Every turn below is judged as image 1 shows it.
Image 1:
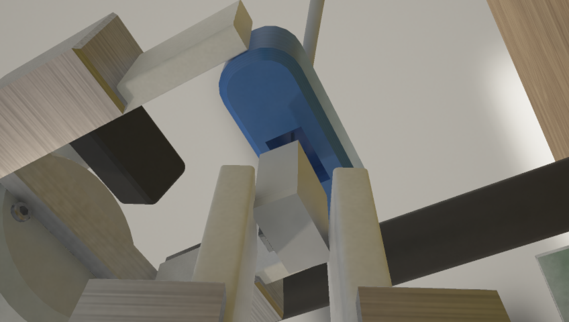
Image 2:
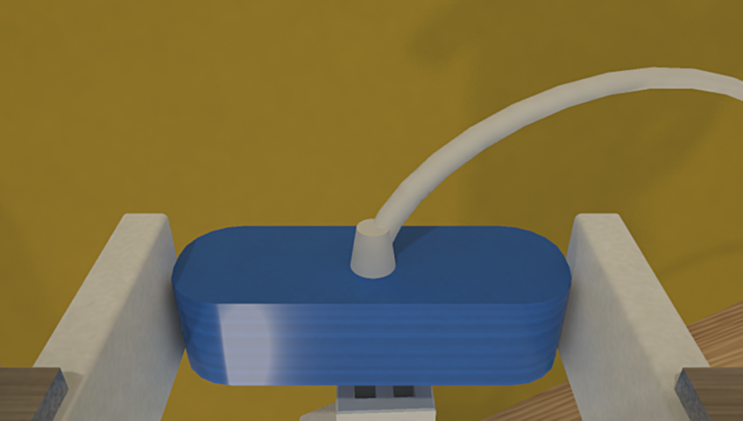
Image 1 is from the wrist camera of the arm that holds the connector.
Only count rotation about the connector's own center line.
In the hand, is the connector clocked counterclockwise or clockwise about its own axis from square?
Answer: Counterclockwise
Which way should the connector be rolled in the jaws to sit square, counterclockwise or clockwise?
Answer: Clockwise
